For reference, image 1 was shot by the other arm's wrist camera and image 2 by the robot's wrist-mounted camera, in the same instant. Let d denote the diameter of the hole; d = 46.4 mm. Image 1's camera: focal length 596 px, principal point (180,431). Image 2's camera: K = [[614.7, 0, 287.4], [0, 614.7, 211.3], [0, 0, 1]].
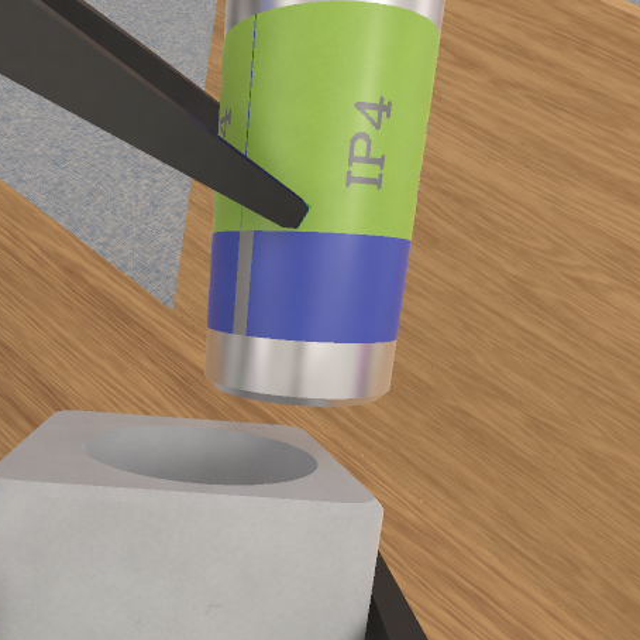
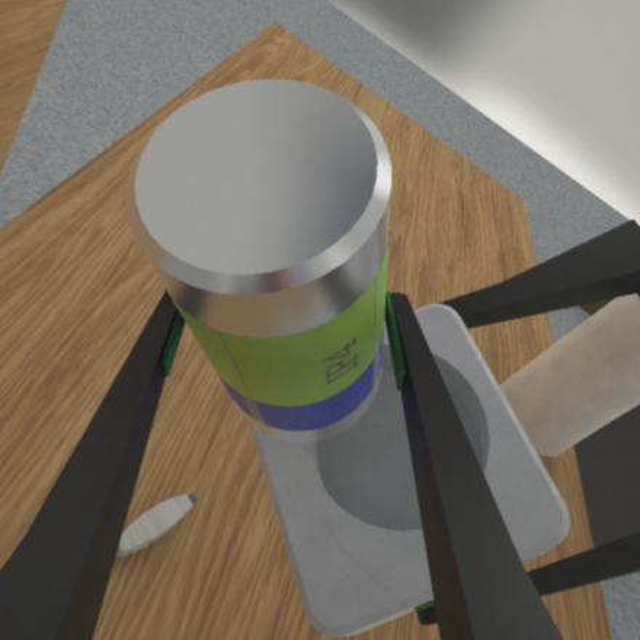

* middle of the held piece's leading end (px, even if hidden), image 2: (303,364)
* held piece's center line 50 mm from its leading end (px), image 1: (318,142)
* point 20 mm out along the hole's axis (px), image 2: (392,406)

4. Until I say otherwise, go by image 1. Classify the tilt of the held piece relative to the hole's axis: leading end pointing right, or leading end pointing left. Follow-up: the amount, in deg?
right, 1°
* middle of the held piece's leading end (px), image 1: (293,387)
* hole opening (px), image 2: (395,429)

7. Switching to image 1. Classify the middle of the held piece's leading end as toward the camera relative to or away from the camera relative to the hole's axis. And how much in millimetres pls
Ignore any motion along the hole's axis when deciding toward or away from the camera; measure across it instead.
away, 19 mm

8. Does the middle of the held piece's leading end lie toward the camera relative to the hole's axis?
no
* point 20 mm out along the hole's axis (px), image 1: (208,349)
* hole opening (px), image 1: (199,450)

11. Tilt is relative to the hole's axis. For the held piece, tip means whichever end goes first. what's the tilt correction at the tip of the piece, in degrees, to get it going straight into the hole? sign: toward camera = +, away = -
+4°

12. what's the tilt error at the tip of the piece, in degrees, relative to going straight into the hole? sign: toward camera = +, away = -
-4°
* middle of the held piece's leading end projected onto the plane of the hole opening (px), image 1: (287,440)
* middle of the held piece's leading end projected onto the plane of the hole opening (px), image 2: (310,379)
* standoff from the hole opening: 12 mm
